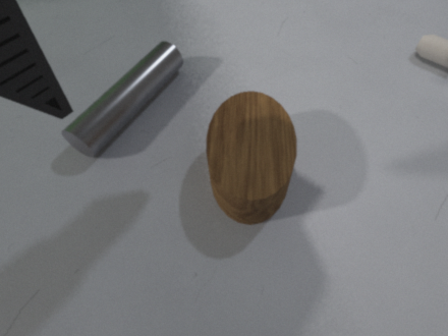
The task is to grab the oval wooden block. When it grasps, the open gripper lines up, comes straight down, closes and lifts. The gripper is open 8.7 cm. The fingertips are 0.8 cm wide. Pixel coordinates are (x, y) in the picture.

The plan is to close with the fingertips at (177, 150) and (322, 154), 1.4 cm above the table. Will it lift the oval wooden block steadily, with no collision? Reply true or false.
true
